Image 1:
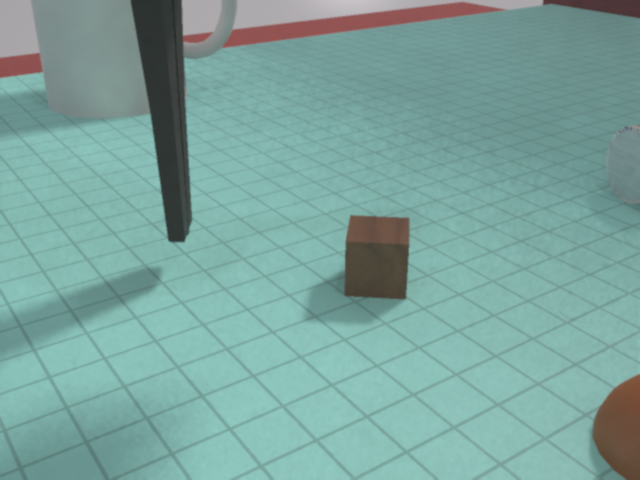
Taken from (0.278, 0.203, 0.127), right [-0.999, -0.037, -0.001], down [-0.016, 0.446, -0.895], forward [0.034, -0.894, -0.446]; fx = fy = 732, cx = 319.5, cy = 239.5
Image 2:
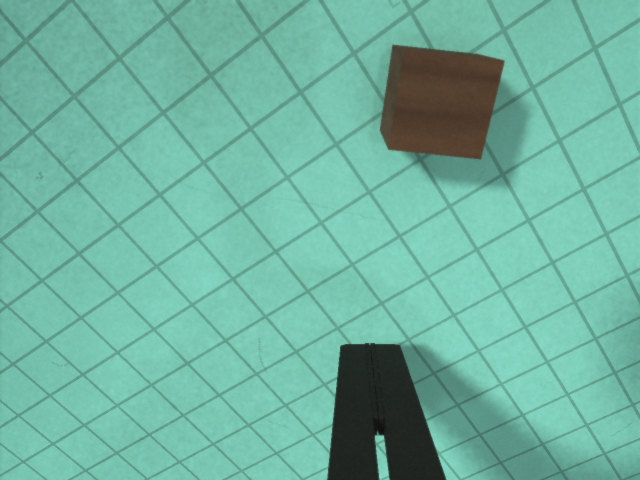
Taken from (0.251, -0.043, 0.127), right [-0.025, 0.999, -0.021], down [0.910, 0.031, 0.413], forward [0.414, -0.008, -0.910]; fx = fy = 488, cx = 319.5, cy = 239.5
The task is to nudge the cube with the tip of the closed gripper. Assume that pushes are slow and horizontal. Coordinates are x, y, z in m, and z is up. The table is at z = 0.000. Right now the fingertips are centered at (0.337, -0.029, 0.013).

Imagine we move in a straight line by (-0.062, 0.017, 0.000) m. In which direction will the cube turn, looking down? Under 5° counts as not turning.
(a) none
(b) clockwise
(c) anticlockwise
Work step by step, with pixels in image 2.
The push goes from (369, 350) to (462, 137).
In image 2, it goes mostly up.
The center of mass is at (434, 99).
The push's line passes right of the center of mass.
Pushing up, right of the center of mass, turns it counterclockwise.
Answer: c
